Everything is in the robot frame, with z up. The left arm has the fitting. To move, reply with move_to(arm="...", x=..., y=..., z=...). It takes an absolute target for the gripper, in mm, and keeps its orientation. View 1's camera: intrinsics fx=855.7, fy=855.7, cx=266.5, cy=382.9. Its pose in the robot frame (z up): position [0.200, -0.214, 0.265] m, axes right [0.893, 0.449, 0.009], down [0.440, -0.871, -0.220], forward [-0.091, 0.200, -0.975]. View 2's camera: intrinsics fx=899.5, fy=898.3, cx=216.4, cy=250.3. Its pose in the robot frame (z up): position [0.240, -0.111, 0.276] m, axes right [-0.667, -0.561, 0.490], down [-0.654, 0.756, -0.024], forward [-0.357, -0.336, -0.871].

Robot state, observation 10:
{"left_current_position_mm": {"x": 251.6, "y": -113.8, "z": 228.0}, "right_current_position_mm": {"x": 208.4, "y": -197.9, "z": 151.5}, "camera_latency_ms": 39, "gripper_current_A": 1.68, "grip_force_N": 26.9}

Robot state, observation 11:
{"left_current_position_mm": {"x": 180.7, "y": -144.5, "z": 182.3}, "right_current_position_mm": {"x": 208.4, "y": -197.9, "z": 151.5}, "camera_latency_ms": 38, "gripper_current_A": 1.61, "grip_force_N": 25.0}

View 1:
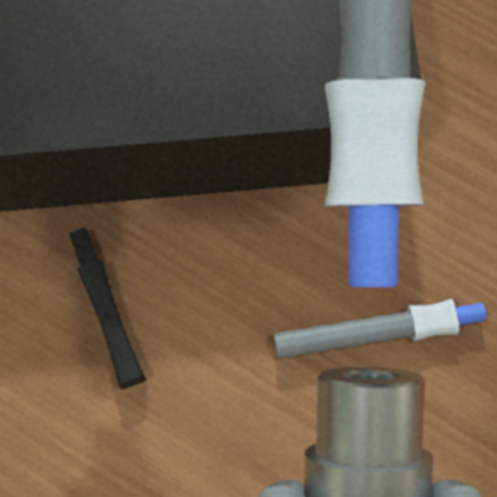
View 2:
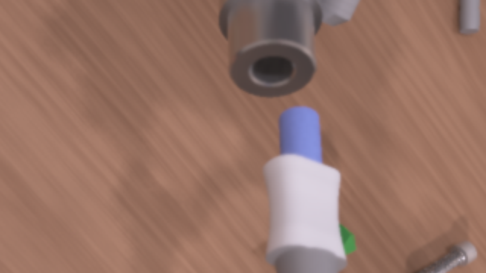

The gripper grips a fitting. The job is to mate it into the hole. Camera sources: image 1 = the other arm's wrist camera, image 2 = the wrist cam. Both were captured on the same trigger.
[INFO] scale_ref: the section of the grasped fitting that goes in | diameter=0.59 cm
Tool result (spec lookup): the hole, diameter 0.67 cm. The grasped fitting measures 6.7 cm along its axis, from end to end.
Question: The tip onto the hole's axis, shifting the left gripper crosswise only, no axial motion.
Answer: move_to(arm="left", x=180.5, y=-142.4, z=177.8)
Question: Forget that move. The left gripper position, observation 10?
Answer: {"x": 251.6, "y": -113.8, "z": 228.0}
